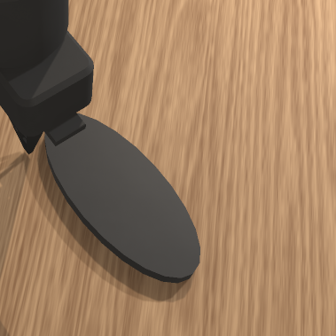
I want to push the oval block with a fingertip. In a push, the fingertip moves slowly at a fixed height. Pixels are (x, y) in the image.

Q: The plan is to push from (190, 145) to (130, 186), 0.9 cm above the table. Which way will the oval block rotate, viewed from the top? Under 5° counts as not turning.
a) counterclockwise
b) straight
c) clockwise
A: b

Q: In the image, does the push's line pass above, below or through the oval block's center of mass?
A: Through it

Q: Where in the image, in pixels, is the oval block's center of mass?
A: (119, 194)

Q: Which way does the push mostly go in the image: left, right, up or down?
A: left
